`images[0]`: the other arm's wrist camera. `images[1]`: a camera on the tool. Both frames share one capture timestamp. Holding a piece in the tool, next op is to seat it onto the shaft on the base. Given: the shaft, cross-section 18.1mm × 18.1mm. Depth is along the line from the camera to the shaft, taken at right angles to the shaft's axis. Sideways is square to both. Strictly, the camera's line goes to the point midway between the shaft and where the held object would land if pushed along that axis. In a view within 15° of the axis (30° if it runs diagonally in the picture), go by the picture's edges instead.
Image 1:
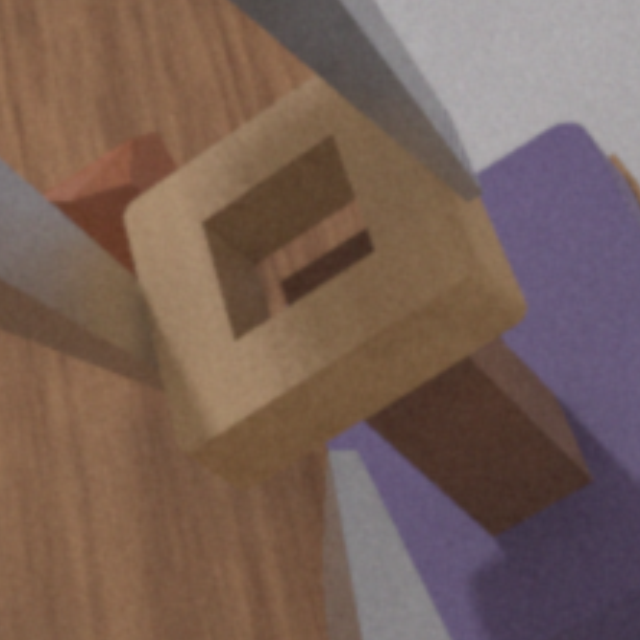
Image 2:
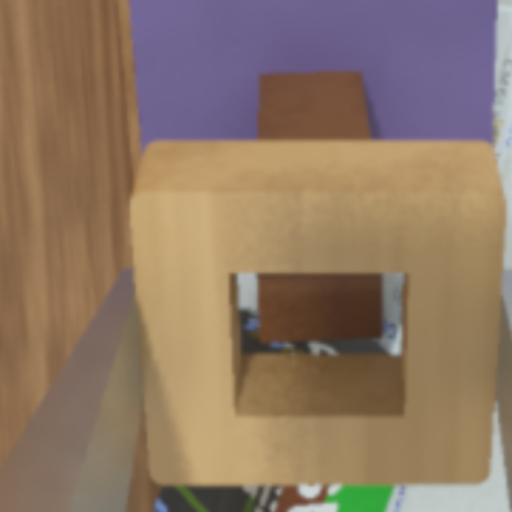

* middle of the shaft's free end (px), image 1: (347, 293)
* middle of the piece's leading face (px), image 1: (338, 281)
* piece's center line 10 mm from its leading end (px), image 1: (298, 247)
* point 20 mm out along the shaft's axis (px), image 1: (270, 218)
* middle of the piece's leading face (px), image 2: (320, 287)
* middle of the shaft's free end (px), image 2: (320, 287)
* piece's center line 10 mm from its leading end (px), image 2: (319, 330)
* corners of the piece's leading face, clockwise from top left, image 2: (142, 139), (496, 139), (480, 420), (162, 420)
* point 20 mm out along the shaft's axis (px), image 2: (325, 375)
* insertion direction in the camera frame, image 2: [-0.04, -0.39, 0.92]
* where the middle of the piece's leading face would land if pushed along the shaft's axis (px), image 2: (319, 280)
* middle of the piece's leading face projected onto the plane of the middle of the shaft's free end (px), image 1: (344, 287)
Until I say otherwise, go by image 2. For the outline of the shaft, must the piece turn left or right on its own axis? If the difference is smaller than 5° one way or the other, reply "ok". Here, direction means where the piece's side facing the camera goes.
ok
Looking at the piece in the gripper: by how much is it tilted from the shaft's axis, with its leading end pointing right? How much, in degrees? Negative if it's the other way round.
+3
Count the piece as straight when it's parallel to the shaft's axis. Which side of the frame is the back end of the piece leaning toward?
Left
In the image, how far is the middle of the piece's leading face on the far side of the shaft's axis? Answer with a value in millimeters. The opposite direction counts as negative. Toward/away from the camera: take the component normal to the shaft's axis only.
-1
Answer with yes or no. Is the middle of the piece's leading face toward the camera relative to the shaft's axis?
yes
